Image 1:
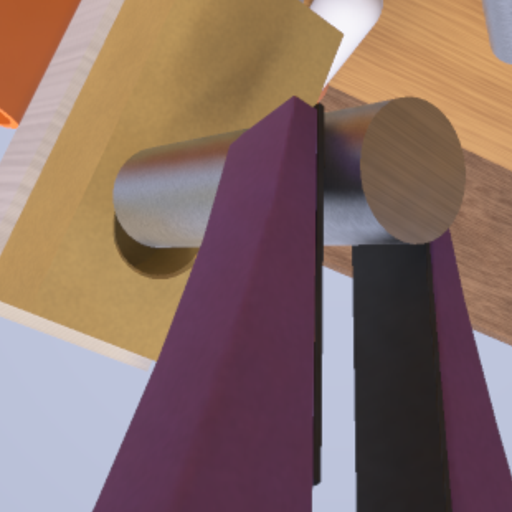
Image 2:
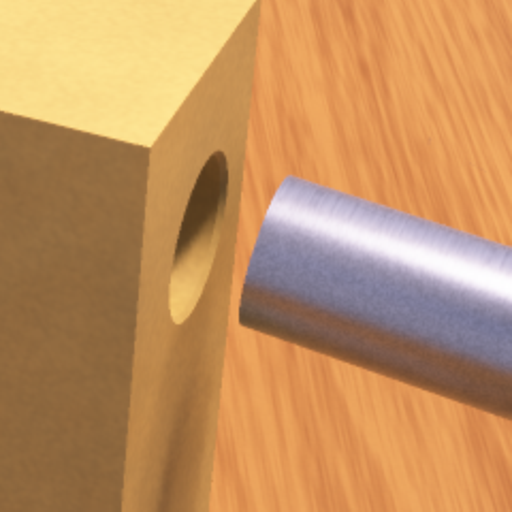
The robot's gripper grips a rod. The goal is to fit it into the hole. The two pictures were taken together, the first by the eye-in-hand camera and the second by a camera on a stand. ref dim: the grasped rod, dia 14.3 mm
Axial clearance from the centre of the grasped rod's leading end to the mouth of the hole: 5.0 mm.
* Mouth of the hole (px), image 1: (163, 226)
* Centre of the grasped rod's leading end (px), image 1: (159, 197)
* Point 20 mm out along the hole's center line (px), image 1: (232, 233)
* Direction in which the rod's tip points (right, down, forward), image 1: [-0.64, 0.07, 0.77]
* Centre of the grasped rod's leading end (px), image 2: (266, 250)
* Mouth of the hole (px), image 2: (199, 237)
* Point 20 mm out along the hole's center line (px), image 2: (424, 296)
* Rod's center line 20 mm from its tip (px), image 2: (486, 325)
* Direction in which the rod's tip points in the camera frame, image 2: [-0.89, -0.29, 0.36]
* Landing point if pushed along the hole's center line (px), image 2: (213, 236)
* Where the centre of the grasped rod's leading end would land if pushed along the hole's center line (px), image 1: (144, 196)

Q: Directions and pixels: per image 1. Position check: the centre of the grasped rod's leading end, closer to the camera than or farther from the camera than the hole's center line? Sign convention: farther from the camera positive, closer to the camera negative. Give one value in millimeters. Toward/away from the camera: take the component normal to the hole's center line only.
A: -3.4

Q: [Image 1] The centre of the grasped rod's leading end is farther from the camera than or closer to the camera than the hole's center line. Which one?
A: Closer

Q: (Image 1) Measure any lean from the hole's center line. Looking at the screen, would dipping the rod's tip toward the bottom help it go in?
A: No

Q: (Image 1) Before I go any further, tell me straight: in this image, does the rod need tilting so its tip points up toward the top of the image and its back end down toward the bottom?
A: Yes

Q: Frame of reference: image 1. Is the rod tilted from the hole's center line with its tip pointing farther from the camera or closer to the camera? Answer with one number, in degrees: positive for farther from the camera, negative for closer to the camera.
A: -2

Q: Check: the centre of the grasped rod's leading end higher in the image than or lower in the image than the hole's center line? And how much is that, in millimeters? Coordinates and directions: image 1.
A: Higher, 4.1 mm

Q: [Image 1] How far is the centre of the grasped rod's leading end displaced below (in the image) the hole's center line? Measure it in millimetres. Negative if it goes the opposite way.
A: -4.1

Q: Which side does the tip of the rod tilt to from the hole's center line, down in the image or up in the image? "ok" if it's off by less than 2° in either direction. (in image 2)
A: Up

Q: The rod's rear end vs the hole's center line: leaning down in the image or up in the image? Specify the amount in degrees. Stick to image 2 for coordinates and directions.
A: Down, 4°
